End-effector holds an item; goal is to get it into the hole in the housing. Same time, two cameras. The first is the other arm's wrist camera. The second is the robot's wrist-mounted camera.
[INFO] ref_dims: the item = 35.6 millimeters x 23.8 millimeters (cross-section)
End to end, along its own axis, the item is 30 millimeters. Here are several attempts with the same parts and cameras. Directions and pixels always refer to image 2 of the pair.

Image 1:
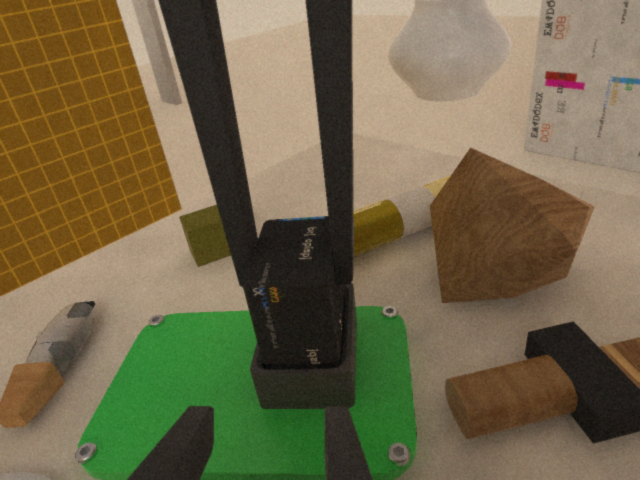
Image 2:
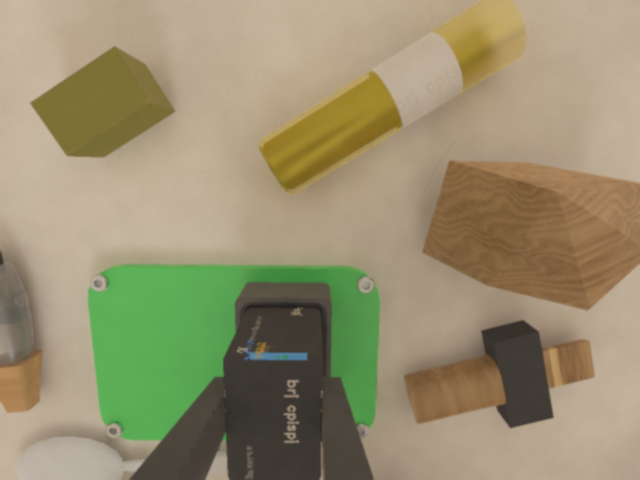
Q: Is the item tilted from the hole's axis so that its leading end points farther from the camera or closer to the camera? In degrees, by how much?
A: 0°

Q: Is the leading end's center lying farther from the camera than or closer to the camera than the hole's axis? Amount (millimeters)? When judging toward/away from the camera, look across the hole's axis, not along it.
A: 0 mm
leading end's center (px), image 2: (283,360)
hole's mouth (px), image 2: (283,360)
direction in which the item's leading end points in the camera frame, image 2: [-0.01, -0.19, 0.98]

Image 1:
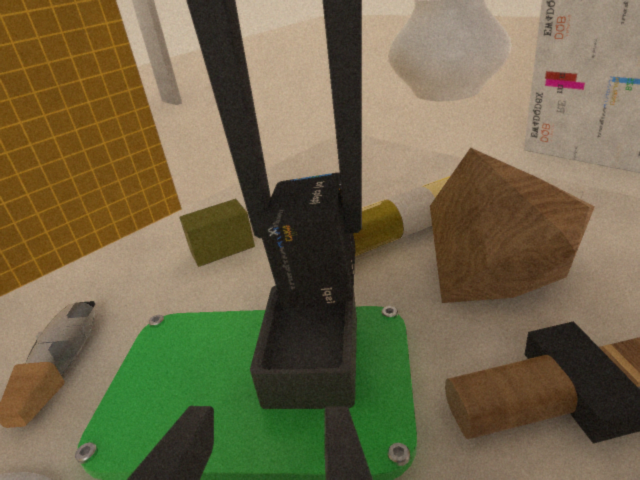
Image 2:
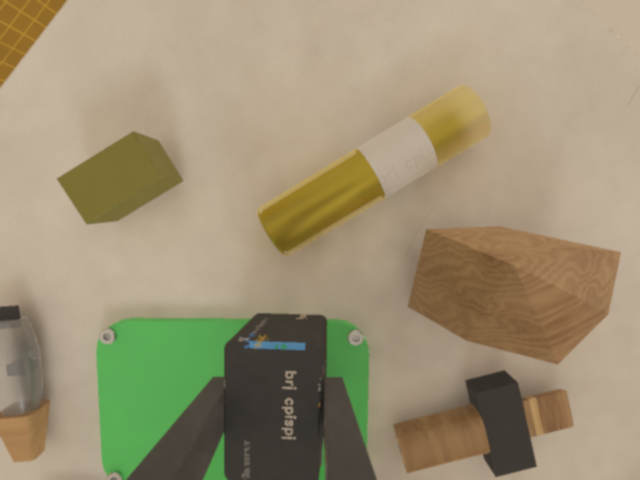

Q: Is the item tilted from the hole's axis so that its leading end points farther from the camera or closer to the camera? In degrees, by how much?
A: farther, 2°

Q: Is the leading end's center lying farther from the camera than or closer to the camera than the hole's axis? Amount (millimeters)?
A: closer, 19 mm
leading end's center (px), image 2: (289,368)
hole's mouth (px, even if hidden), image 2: (278,411)
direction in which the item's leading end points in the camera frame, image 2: [0.08, -0.05, 1.00]

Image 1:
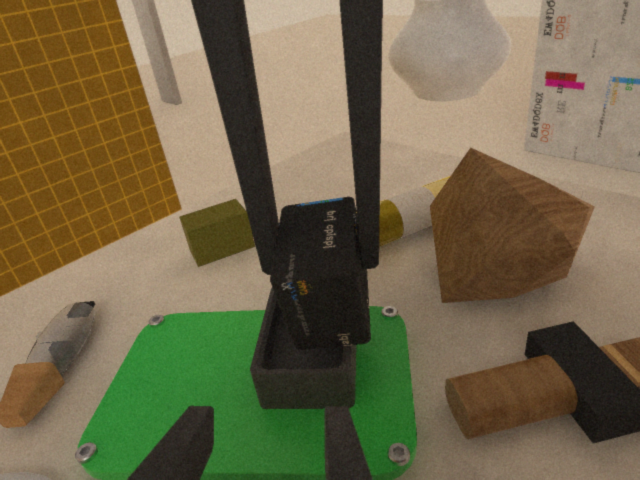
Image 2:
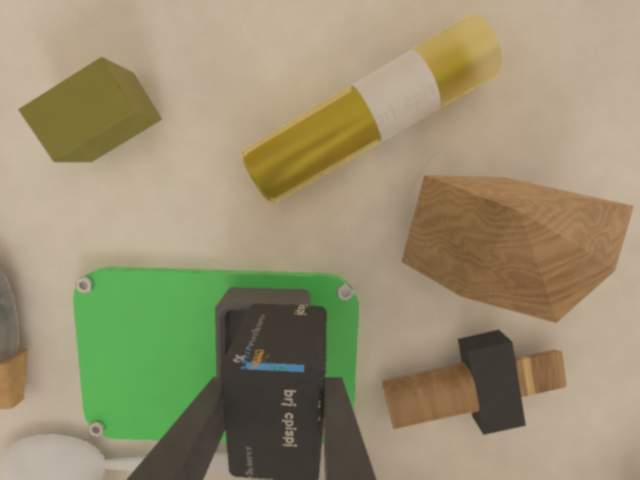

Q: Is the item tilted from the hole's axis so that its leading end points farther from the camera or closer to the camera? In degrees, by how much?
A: closer, 8°

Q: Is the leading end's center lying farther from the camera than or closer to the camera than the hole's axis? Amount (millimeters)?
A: closer, 7 mm
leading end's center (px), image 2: (289,354)
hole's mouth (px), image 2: (262,364)
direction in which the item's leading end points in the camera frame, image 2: [0.07, -0.31, 0.95]

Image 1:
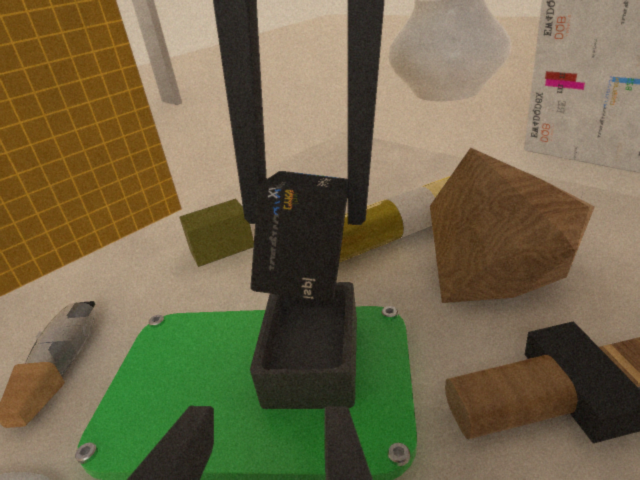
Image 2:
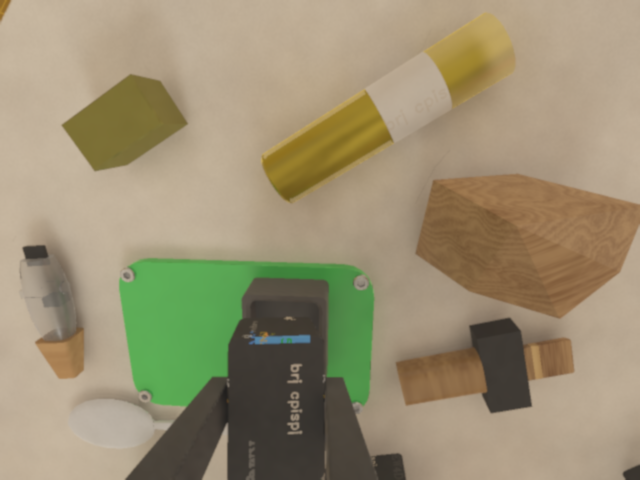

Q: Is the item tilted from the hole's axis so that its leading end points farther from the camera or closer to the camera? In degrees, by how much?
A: farther, 21°

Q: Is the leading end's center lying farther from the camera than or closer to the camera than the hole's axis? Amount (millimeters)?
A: closer, 2 mm
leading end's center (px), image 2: (275,373)
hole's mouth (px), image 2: (284,348)
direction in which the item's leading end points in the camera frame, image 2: [-0.13, 0.04, 0.99]
